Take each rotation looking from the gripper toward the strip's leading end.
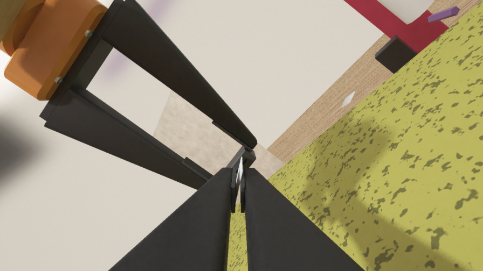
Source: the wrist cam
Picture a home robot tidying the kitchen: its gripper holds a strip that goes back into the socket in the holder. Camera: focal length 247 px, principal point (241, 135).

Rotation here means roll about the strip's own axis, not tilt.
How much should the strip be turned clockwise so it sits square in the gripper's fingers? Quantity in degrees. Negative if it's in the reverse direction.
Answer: -11

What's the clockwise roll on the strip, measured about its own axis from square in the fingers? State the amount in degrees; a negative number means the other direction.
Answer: 11
